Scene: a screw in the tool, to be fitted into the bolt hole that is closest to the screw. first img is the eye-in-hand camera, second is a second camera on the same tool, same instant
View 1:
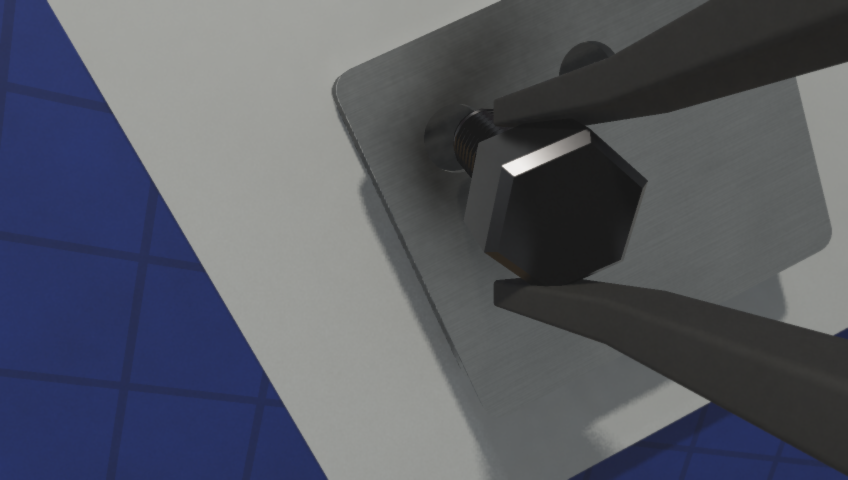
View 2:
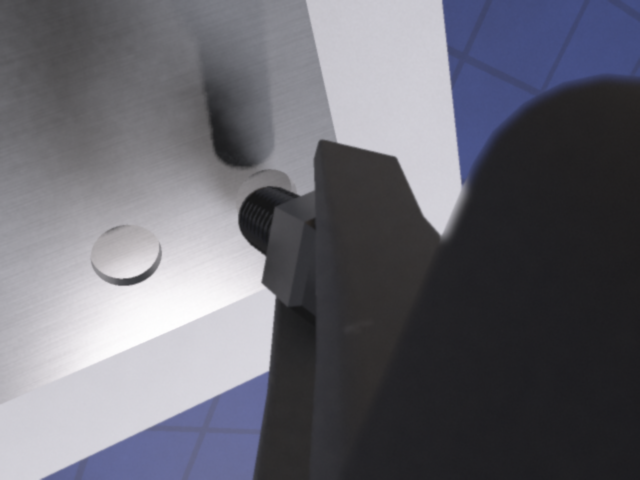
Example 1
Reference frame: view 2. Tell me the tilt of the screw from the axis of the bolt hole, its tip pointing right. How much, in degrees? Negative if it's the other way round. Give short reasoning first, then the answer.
Tip at [267, 217]
20 mm back along its center line: [299, 235]
If it were straight, that would be at [297, 252]
The difference has a component of 3.5 px right
At about 4.43 px/mm, that's 3.5 / 4.43 = 0.8 mm
Its tail end leans asin(0.8 / 20) = 2° that way, so its tip points left
Answer: -2

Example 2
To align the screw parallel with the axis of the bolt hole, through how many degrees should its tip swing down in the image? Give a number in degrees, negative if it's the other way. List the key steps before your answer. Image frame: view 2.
Tip at [267, 217]
20 mm back along its center line: [299, 235]
If it were straight, that would be at [297, 252]
The difference has a component of 15.9 px up in the image
At about 4.15 px/mm, that's 15.9 / 4.15 = 3.8 mm
Its tail end leans asin(3.8 / 20) = 11° that way, so its tip points down in the image
Answer: -11

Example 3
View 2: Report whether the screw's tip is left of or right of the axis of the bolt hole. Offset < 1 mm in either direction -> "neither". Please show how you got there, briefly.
Tip at [267, 217], bolt hole at [267, 199]
Gap along the axis ≈ 11.3 mm
Pushed straight in, it lands at [253, 200]
Its miss has a component of 13.5 px left
Scale that way ≈ 3.72 px/mm
Offset = 13.5 / 3.72 = 3.6 mm
Answer: Left
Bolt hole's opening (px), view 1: [457, 138]
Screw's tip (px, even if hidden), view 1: [484, 140]
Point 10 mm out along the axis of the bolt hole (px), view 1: [468, 141]
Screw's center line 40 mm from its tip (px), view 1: [549, 201]
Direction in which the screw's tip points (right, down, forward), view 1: [-0.19, -0.40, 0.90]
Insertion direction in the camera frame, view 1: [-0.20, -0.21, 0.96]
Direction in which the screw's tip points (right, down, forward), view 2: [-0.42, -0.22, 0.88]
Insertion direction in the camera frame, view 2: [-0.39, -0.41, 0.83]
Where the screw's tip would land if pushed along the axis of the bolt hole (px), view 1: [471, 138]

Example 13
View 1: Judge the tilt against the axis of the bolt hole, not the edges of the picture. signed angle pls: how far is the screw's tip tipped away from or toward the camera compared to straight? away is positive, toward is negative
-2°

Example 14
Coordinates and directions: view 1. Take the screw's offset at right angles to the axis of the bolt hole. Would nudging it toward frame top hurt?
Yes

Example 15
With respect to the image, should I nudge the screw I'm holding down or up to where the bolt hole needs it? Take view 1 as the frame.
down
